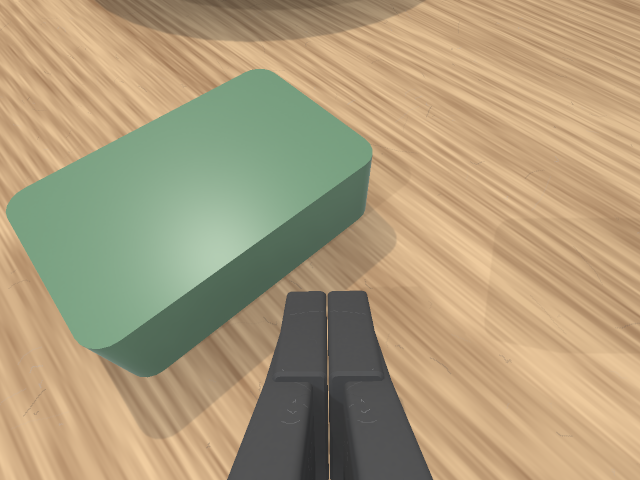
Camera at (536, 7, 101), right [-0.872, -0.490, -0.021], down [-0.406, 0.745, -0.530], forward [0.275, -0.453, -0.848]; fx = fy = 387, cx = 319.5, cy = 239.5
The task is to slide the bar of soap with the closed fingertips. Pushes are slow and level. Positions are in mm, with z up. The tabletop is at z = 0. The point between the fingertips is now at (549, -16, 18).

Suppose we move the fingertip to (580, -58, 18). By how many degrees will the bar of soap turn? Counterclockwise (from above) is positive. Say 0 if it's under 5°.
28

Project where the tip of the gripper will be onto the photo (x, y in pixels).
(302, 162)

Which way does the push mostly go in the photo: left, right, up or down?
up

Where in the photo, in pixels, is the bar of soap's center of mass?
(209, 204)

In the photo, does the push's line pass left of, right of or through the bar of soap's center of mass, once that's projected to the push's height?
Right of it
